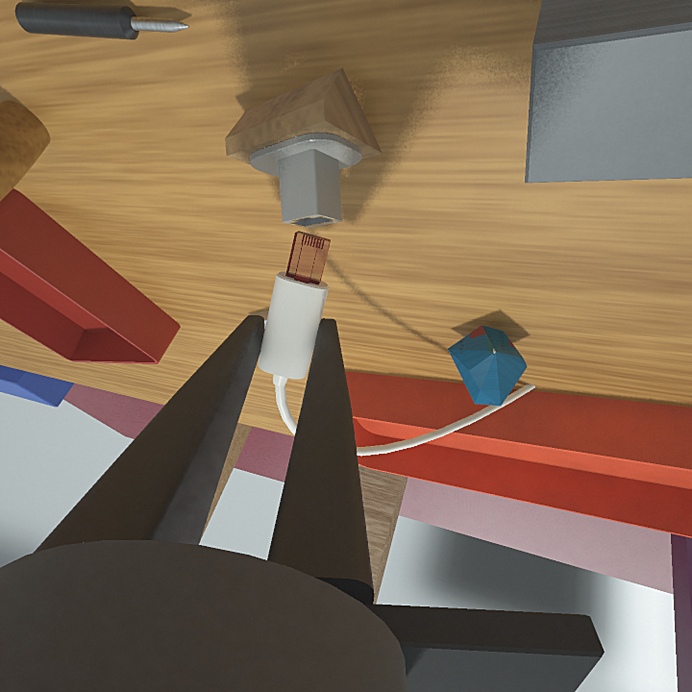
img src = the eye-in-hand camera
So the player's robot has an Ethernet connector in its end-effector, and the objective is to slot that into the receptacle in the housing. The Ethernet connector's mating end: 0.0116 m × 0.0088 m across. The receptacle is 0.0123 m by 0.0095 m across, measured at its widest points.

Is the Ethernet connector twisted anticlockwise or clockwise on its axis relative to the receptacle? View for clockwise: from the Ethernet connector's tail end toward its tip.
Clockwise
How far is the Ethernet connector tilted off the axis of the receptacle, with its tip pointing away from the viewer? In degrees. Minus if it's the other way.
-17
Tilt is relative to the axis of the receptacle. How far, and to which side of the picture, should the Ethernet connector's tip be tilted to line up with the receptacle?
17° to the left
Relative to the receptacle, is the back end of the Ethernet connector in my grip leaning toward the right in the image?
No
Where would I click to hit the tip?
x=313, y=235
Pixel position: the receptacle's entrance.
x=312, y=221
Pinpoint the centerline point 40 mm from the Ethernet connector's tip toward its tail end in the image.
x=288, y=345
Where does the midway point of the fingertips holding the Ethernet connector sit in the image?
x=292, y=327
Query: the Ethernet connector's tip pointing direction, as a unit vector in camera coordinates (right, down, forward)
[0.26, -0.91, -0.32]
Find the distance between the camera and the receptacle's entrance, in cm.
15.1 cm
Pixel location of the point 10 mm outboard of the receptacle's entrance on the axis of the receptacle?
x=314, y=252
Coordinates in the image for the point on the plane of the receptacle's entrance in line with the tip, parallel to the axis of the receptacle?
x=312, y=221
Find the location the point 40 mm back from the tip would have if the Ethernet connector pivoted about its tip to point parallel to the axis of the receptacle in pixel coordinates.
x=320, y=355
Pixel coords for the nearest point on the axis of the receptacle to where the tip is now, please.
x=313, y=235
